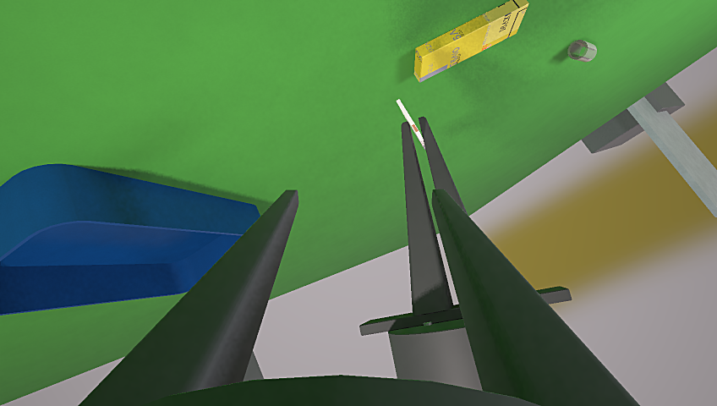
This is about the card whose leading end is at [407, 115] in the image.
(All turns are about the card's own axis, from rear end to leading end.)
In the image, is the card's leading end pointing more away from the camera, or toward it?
Toward
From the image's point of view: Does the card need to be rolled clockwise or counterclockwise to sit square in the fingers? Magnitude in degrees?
17° clockwise
